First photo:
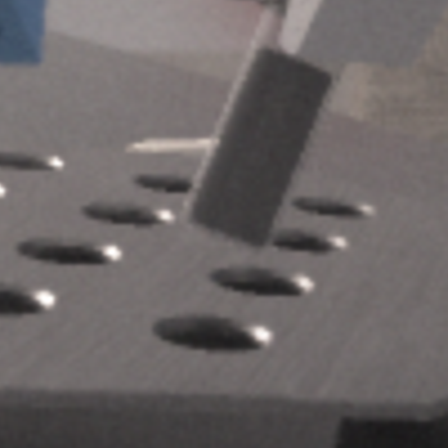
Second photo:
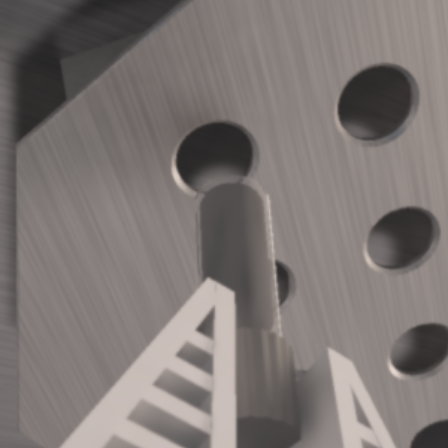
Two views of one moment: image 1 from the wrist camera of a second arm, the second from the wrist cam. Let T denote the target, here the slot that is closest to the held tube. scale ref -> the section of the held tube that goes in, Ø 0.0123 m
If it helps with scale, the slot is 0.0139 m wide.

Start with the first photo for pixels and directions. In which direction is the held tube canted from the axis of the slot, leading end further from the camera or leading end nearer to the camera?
nearer

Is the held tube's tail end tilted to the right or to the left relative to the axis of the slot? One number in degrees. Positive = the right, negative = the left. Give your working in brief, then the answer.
Leading end at (222, 240)
20 mm back along its center line: (281, 96)
If it were straight, that would be at (238, 86)
The difference has a component of 44.3 px to the right
At about 7.81 px/mm, that's 44.3 / 7.81 = 5.7 mm
Its tail end leans asin(5.7 / 20) = 17° that way, so its leading end points to the left
So: 17
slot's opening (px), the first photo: (211, 333)
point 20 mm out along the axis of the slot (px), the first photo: (227, 182)
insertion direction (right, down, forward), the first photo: [-0.11, 0.98, 0.15]
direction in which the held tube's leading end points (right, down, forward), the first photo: [-0.38, 0.92, -0.10]
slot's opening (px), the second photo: (215, 161)
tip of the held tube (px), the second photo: (231, 198)
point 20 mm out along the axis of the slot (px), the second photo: (240, 219)
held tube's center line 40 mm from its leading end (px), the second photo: (244, 413)
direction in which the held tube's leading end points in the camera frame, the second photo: [-0.06, -0.83, 0.55]
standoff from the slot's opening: 12.3 mm
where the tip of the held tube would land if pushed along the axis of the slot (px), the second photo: (216, 164)
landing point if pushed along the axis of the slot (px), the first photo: (212, 332)

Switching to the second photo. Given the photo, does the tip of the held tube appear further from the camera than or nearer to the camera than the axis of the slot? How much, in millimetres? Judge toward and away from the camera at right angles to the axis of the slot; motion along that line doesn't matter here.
further, 0.5 mm
